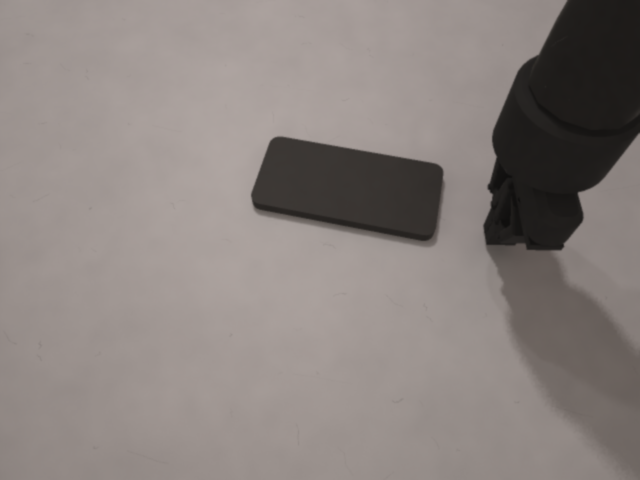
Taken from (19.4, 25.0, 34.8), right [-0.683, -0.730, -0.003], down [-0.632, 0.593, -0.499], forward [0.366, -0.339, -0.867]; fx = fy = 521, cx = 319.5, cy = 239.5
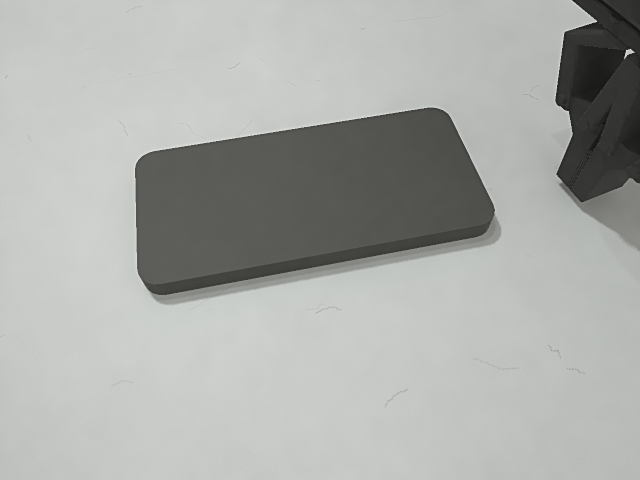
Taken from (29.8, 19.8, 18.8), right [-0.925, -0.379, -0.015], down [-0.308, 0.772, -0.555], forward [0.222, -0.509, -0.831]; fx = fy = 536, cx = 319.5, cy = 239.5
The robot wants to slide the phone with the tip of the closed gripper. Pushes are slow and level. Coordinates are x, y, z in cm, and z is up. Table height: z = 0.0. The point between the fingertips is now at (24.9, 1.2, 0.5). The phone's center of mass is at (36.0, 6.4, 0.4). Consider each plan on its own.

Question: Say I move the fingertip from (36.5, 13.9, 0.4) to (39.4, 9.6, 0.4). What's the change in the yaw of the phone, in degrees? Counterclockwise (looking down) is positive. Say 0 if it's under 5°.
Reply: -22

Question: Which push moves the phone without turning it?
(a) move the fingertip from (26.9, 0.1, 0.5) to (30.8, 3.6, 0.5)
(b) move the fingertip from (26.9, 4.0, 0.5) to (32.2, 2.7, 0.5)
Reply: (a)

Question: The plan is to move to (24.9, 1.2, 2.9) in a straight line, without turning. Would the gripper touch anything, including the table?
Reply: No.

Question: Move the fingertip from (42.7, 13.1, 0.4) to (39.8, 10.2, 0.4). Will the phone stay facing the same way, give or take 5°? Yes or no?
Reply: Yes

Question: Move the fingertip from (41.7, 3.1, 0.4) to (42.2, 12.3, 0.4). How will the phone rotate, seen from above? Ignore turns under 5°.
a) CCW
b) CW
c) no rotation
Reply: a

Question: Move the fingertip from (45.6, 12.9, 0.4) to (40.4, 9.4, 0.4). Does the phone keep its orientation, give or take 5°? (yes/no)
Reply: yes

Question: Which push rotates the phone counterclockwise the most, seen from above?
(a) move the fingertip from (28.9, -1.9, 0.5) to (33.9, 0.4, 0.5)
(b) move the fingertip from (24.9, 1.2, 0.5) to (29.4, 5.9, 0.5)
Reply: (a)

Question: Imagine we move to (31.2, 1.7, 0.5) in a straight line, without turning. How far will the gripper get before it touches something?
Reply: About 4.1 cm

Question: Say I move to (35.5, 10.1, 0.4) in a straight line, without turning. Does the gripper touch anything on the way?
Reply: Yes
